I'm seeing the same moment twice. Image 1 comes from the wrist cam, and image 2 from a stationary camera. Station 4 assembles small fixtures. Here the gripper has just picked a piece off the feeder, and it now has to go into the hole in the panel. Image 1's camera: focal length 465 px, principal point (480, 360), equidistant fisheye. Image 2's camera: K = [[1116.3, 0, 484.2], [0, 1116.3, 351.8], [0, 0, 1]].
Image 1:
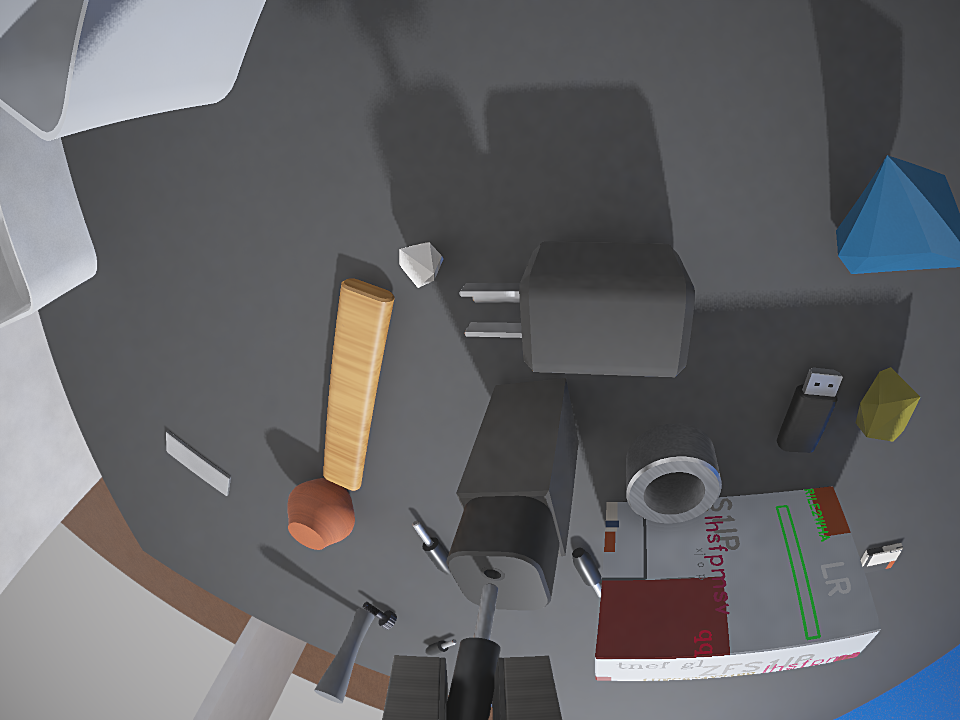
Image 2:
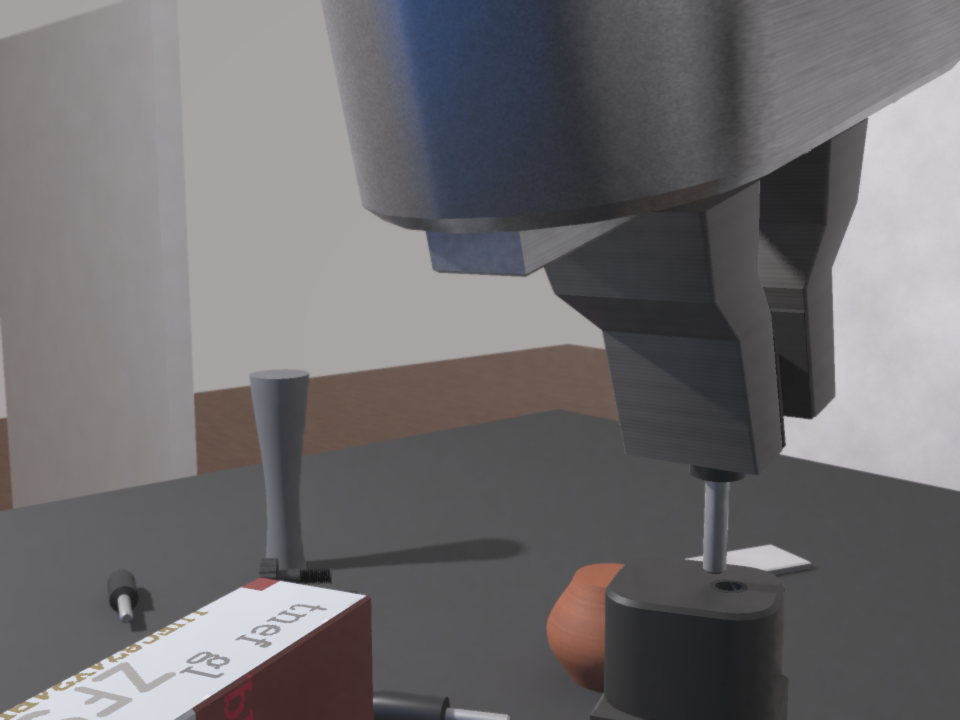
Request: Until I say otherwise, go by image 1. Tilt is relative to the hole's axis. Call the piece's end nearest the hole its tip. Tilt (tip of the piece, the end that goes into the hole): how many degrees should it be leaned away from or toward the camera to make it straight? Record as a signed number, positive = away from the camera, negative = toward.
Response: -2.8°
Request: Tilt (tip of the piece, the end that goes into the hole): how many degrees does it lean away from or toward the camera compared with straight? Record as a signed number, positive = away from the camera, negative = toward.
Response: 2.8°
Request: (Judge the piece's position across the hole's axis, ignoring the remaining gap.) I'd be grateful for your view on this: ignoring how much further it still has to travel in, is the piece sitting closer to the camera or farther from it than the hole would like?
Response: farther
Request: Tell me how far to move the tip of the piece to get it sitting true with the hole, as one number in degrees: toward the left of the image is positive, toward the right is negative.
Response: -3.9°
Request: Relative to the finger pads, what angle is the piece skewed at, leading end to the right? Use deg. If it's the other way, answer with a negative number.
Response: 10.0
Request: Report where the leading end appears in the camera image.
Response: (491, 586)
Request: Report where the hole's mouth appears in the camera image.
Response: (492, 574)
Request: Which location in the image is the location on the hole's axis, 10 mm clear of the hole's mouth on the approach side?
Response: (484, 606)
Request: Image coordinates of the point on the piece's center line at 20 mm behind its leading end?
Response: (478, 653)
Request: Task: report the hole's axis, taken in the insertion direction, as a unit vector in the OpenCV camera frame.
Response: [0.23, -0.52, 0.83]
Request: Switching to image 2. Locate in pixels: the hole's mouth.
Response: (728, 586)
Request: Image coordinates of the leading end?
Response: (714, 570)
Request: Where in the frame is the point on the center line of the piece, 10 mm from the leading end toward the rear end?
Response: (716, 516)
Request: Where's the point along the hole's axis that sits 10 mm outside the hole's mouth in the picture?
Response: (730, 530)
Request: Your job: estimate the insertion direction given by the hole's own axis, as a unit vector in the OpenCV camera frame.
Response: [0.00, 0.99, 0.14]
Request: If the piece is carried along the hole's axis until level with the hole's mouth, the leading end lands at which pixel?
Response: (714, 583)
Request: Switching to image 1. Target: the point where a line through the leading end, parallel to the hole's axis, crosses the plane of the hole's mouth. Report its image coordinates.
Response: (492, 579)
